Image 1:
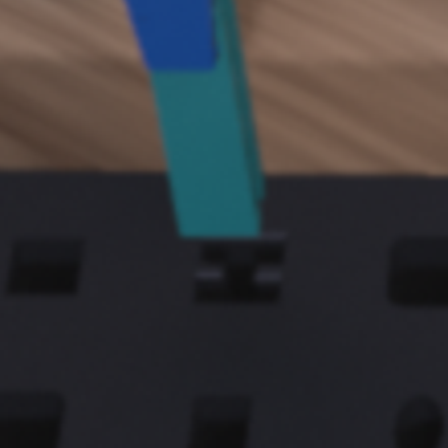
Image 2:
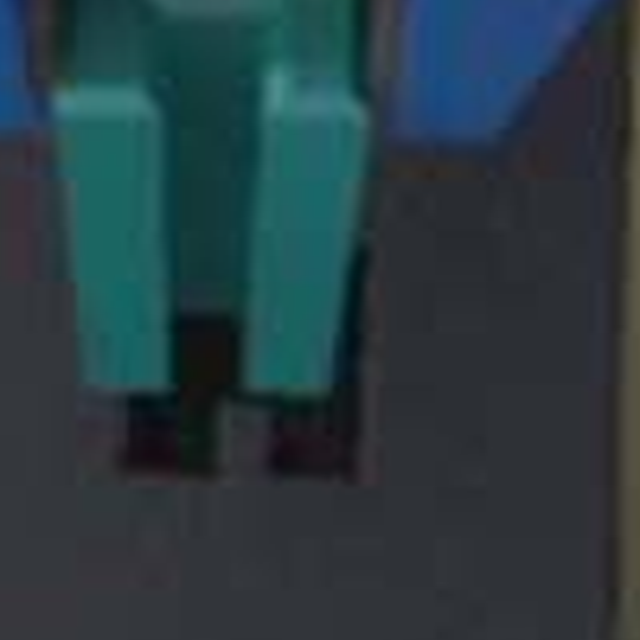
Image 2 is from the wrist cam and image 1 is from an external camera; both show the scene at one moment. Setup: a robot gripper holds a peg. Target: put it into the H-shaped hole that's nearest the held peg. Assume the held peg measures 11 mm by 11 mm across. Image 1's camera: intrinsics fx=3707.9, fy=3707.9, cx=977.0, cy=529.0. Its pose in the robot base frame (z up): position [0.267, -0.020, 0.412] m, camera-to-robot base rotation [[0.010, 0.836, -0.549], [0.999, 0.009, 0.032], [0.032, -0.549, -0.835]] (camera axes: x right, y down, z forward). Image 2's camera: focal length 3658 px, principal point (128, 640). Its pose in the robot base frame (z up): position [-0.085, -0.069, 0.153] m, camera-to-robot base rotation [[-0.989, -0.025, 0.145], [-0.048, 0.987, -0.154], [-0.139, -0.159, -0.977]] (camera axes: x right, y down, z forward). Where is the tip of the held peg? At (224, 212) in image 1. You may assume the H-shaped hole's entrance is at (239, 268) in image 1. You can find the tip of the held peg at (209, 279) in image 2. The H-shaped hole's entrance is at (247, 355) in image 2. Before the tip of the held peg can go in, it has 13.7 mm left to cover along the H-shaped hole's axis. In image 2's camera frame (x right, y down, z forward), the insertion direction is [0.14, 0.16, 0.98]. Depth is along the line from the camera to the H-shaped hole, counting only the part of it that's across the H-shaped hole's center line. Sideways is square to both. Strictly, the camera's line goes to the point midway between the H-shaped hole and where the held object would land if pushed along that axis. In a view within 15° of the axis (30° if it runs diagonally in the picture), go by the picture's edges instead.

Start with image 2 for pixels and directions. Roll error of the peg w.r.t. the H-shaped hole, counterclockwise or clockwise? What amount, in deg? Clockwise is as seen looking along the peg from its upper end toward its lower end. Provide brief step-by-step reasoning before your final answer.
Across its lower end, its midline runs from (107, 277) to (311, 280)
Matched to the H-shaped hole, that would run from (107, 274) to (310, 283)
So it's rolled about 1° counterclockwise
Final answer: Counterclockwise, 1°

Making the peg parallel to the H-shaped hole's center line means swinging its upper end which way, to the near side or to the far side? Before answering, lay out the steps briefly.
Lower end at (209, 279)
30 mm back along its center line: (213, 79)
If it were straight, that would be at (118, 80)
The difference has a component of 37.5 px to the near side
At about 24.74 px/mm, that's 37.5 / 24.74 = 1.5 mm
Its upper end leans asin(1.5 / 30) = 3° that way, so its lower end points to the far side
Final answer: Far side
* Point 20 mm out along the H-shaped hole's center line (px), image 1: (220, 183)
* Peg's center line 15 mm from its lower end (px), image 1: (210, 136)
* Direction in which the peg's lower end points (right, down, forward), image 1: [-0.03, 0.65, 0.76]
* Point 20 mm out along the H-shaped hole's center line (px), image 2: (199, 250)
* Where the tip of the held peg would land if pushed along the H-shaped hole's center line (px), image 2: (241, 348)
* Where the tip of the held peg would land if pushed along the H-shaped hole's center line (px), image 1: (236, 270)

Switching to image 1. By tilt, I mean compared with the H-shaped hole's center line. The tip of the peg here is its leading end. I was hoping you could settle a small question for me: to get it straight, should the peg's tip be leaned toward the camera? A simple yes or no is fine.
No

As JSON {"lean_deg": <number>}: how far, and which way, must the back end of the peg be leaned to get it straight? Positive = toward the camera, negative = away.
{"lean_deg": 7}
